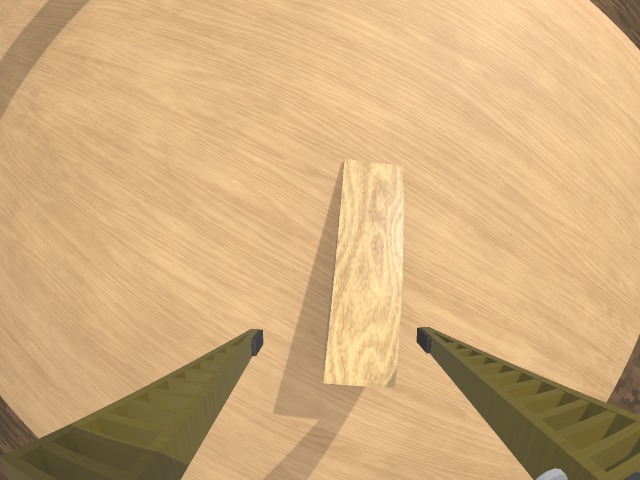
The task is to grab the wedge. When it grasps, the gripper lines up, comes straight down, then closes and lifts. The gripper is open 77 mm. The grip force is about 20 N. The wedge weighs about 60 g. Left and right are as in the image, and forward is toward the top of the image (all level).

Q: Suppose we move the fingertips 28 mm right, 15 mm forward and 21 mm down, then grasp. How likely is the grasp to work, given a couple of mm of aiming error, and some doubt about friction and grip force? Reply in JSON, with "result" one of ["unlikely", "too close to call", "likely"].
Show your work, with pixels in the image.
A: Open fingertips: (320, 300) and (453, 296)
Their height above the table: 14 mm
Way in: clear.
The fingers overlap it by 20 mm from their tips.
Width at the pads: 34 mm
Once gripped, the pads press on it head-on.
Weight: about 60 g
Center of mass: (363, 293), 4 mm horizontally from the middle of where it's gripped
The pads can hold that.
Answer: {"result": "likely"}

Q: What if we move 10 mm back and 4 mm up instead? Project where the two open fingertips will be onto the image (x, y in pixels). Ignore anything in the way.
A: (262, 358) and (417, 356)

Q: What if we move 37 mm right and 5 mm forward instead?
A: (337, 328) and (481, 320)

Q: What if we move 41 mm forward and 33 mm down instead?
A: (272, 252) and (403, 251)

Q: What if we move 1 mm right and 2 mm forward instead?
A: (264, 333) and (418, 330)

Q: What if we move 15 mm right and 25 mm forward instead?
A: (292, 289) and (446, 286)

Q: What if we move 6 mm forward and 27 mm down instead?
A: (271, 313) and (404, 311)
